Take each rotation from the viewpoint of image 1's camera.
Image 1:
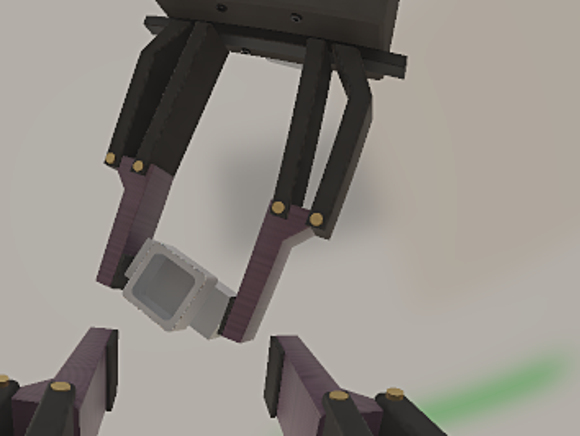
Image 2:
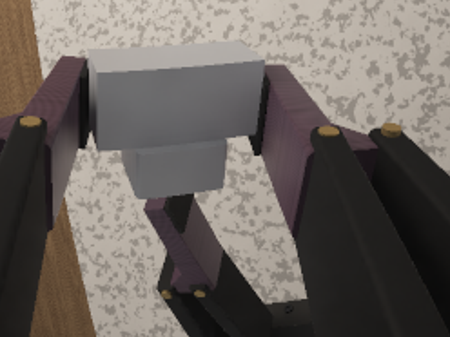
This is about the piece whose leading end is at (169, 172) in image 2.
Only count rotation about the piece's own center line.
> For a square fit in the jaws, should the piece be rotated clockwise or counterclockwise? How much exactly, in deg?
counterclockwise, 14°
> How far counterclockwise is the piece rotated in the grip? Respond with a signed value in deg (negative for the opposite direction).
-14
